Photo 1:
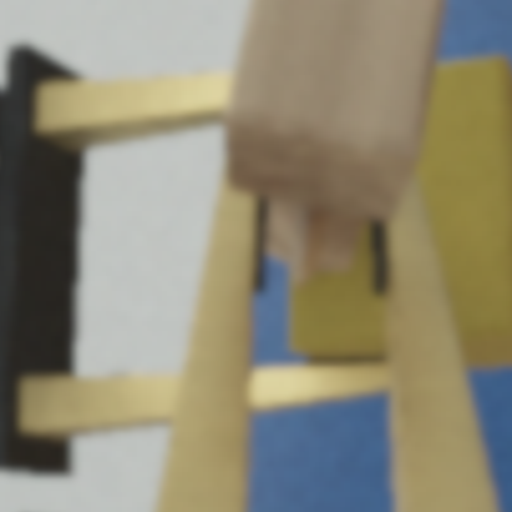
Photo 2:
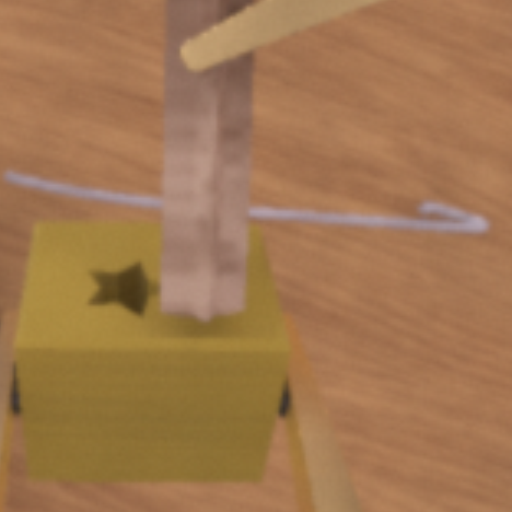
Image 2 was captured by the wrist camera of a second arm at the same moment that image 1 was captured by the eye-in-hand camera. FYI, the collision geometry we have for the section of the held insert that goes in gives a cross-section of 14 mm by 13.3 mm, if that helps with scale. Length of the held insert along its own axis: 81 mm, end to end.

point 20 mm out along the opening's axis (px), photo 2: (128, 190)
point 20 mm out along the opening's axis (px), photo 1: (332, 138)
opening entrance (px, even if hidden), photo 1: (372, 175)
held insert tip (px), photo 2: (199, 311)

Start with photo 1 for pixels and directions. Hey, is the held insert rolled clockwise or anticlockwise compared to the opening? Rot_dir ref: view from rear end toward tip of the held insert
clockwise

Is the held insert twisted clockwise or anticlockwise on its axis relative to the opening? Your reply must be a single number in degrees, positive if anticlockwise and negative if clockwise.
-12
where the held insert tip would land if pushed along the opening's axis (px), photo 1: (313, 253)
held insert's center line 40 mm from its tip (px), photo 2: (206, 66)
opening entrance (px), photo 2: (126, 287)
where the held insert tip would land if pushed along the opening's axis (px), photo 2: (198, 325)
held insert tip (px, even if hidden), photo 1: (307, 249)
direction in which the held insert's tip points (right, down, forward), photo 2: [0.00, 0.96, 0.29]

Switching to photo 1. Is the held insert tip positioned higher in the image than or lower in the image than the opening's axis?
lower

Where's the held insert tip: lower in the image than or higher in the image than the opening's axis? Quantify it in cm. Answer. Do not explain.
lower, 1.19 cm
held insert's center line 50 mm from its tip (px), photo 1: (323, 149)
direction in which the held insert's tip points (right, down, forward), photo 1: [0.02, 0.34, 0.94]

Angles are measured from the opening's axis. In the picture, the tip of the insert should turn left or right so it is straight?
right

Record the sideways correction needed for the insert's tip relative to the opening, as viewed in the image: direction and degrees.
Right, 22°
